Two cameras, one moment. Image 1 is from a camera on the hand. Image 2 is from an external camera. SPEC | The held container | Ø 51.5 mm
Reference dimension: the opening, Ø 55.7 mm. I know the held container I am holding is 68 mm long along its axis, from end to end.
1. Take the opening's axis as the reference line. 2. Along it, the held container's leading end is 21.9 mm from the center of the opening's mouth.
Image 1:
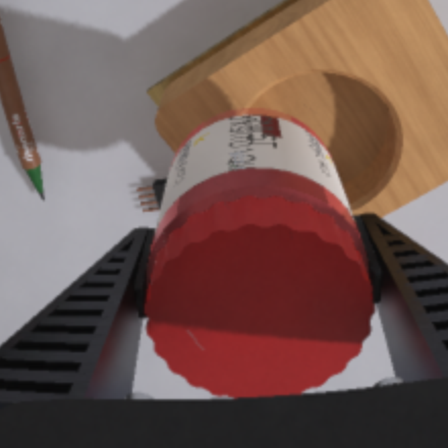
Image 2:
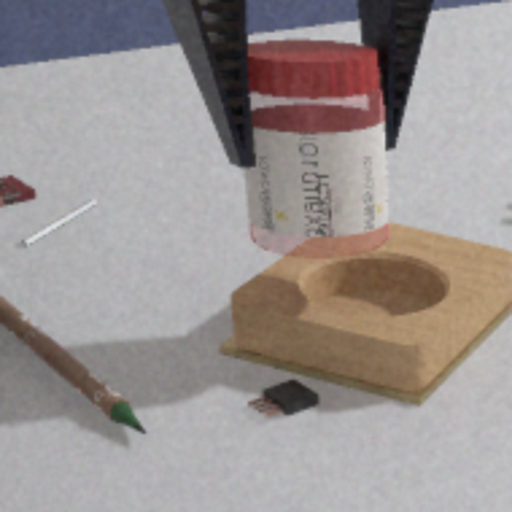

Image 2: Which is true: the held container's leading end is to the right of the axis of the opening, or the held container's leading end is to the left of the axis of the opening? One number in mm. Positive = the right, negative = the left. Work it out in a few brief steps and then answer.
Leading end at (320, 240), opening at (375, 282)
Gap along the axis ≈ 21.9 mm
Pushed straight in, it lands at (323, 293)
Its miss has a component of 52.0 px to the left
Scale that way ≈ 2.59 px/mm
Offset = 52.0 / 2.59 = 20.1 mm
Final answer: -20.1
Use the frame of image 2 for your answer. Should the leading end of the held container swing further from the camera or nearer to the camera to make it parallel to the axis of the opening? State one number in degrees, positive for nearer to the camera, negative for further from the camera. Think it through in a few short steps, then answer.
If it were straight, the held container would be seen about 66° from end-on
It's seen about 74° from end-on
Its rear end leans 74 - 66 = 8° further from the camera, so its leading end points nearer to the camera
Final answer: -8
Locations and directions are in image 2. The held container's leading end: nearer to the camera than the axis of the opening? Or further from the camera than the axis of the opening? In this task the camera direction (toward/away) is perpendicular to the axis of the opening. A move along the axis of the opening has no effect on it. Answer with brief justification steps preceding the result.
Image 2: leading end at (320, 240), opening at (375, 282)
Image 1: leading end at (252, 184), opening at (318, 149)
Let g be the gap along the axis, d the offset away from image 2's camera, and s the offset to the right in image 2
s ≈ -20.1 mm
In image 2 it looks 15.5 mm out along the axis: 0.9 g + 0.43 d + 0.01 s = 15.5
In image 1 it looks 7.1 mm out along the axis: 0.51 g - 0.68 d + 0.54 s = 7.1
Solving: g = 22.1 mm, d = -9.8 mm
Final answer: nearer
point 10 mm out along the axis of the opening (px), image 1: (320, 165)
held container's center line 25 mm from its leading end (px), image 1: (254, 223)
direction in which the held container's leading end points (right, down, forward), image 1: [0.02, -0.31, 0.95]
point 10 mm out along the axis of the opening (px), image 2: (374, 259)
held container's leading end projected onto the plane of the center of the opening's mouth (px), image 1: (252, 149)
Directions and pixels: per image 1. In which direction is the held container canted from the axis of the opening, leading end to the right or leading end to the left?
left
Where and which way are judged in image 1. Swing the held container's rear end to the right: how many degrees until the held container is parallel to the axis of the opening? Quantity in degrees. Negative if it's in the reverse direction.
-3
